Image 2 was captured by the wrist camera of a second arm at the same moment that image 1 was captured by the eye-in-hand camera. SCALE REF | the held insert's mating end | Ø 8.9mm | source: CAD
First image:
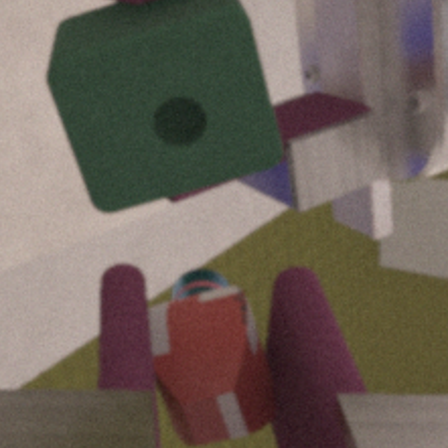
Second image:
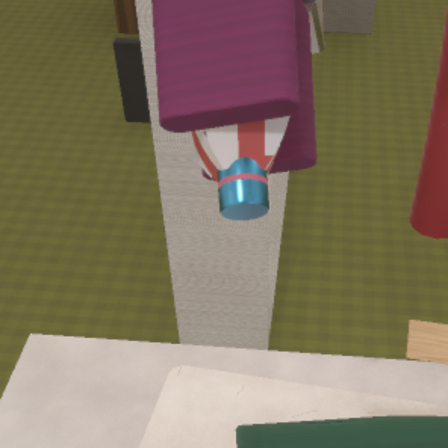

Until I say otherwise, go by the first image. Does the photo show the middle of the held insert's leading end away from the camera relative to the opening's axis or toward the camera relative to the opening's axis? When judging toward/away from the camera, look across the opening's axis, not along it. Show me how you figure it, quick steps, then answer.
The first image: tip at (200, 291), opening at (179, 122)
The second image: tip at (244, 212), opening at (329, 422)
Let g be the gap along the axis, d the offset away from the first image's camera, and s the offset to the right in the first image
s ≈ -1.6 mm
In the first image it looks 26.2 mm out along the axis: 0.38 g + 0.92 d + 0.01 s = 26.2
In the second image it looks 38.1 mm out along the axis: 1.0 g - 0.03 s = 38.1
Solving: g = 38.1 mm, d = 12.8 mm
Answer: away

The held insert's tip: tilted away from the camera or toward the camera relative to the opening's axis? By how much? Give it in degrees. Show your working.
If it were straight, the held insert would be seen about 34° from end-on
It's seen about 34° from end-on
Its rear end leans 34 - 34 = 0°
Answer: 0°

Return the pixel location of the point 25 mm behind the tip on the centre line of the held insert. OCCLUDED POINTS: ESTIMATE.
(212, 401)

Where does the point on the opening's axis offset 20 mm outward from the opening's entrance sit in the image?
(188, 167)

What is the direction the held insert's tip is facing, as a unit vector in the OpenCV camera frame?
[0.04, -0.45, 0.89]

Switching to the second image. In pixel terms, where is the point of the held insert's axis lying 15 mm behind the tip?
(238, 128)

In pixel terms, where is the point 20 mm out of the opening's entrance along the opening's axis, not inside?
(322, 309)

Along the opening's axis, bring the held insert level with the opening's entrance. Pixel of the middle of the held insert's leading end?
(257, 426)

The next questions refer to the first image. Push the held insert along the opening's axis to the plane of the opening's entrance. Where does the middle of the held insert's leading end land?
(182, 183)

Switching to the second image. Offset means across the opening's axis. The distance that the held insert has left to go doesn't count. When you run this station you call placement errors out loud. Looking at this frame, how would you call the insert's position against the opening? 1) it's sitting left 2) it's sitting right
1

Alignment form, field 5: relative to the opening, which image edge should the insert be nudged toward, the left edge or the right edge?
Right edge

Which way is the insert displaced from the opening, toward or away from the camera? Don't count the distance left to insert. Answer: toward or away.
away
